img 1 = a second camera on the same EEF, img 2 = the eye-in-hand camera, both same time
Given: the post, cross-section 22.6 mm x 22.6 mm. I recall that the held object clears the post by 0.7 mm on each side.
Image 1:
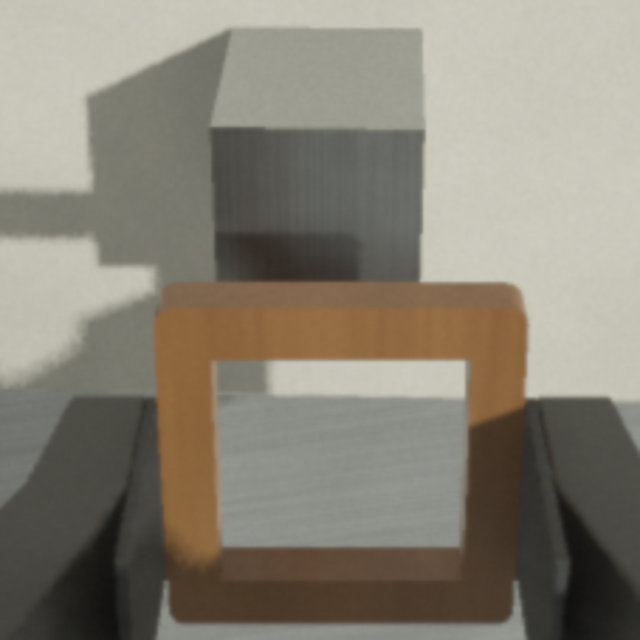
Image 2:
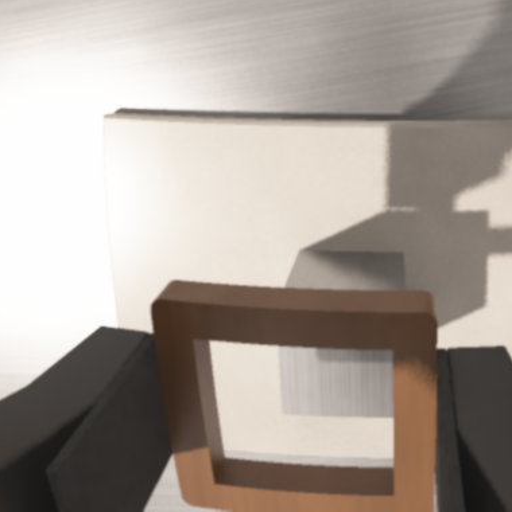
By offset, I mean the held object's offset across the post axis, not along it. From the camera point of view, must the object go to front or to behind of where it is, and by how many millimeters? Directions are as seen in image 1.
To front, 9.7 mm
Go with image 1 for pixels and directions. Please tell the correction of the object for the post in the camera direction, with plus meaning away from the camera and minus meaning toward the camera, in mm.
-9.7 mm
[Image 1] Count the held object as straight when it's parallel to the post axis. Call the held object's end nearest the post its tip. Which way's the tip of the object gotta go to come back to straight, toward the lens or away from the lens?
Toward
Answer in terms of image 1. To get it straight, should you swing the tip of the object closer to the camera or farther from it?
closer
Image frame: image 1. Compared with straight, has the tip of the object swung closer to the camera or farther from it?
farther
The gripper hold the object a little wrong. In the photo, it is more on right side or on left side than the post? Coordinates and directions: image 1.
Right side
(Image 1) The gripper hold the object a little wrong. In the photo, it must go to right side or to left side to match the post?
Left side
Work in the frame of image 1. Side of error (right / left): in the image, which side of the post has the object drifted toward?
Right
